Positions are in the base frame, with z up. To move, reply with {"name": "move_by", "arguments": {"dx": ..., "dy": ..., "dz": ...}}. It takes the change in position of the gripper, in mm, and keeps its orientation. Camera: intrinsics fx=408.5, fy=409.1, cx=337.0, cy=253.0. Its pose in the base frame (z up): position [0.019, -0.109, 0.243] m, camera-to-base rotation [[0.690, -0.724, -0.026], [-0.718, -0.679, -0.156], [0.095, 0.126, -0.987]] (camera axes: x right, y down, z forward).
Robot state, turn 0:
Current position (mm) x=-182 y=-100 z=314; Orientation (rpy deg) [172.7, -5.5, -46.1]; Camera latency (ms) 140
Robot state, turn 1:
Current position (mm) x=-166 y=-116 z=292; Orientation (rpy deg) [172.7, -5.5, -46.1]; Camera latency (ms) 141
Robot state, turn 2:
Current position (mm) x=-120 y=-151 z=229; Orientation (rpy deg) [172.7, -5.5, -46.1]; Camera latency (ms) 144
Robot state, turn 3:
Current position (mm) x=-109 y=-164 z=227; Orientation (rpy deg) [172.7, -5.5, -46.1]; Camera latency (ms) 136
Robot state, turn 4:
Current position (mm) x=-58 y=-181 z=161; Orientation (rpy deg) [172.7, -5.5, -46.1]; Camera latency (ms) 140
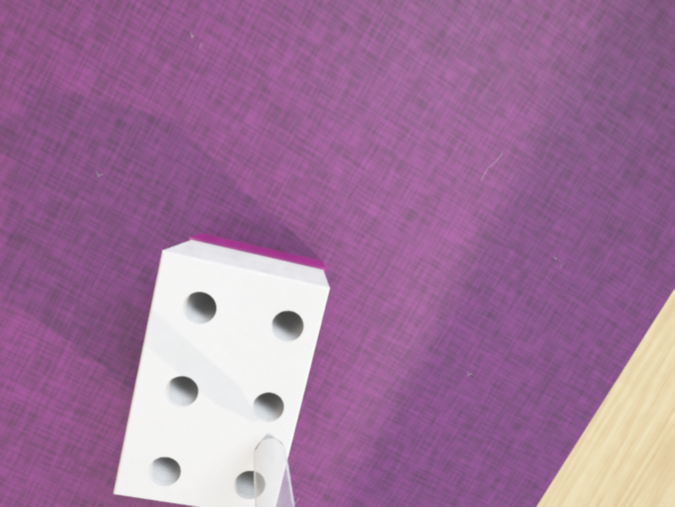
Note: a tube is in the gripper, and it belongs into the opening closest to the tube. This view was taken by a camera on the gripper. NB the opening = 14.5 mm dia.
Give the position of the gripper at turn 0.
x=-182 y=-100 z=314

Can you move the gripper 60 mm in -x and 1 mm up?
{"name": "move_by", "arguments": {"dx": -60, "dy": 0, "dz": 1}}

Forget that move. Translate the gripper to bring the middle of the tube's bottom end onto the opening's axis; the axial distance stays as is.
{"name": "move_by", "arguments": {"dx": 8, "dy": 8, "dz": 0}}

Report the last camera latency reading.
140 ms
